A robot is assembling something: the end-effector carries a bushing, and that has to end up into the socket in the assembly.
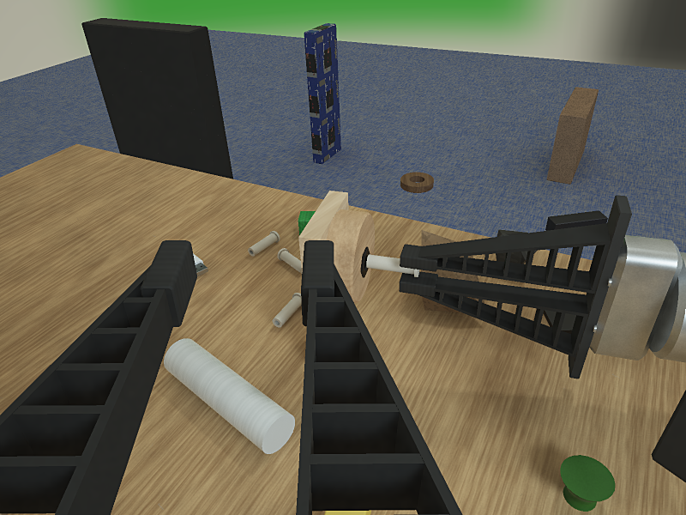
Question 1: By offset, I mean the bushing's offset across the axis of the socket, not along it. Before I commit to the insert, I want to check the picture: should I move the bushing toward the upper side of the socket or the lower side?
Move it toward the lower side in the picture.
